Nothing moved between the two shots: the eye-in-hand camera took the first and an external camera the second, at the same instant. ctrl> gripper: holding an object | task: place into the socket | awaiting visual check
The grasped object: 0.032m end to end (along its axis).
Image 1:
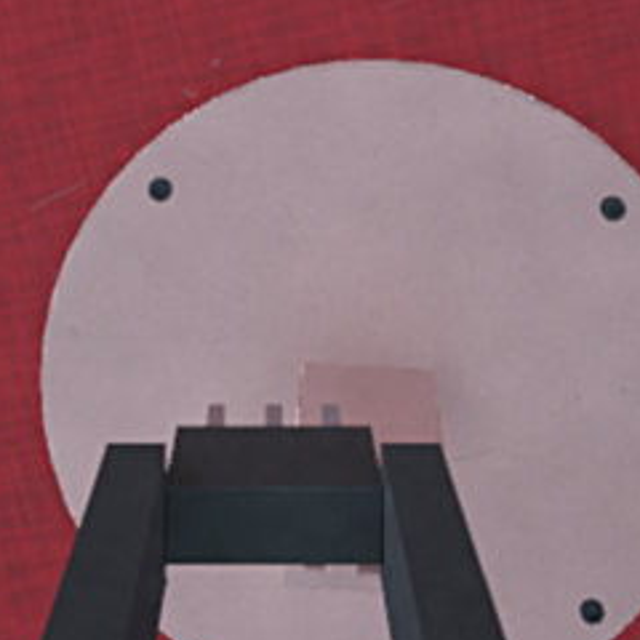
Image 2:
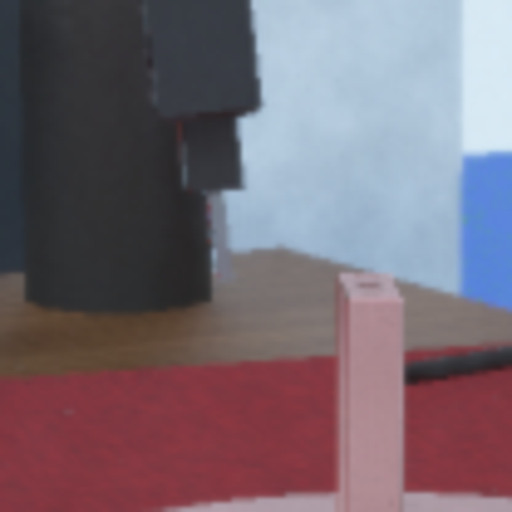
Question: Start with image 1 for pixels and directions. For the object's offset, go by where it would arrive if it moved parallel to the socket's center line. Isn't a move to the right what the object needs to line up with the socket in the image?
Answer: Yes

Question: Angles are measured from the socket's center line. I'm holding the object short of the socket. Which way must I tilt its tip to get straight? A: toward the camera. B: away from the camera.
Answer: A

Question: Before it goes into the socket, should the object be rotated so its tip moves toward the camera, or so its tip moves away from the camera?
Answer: It should be rotated so its tip moves toward the camera.

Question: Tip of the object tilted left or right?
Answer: Left

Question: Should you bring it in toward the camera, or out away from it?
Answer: Out away from it

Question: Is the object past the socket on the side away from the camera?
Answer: No
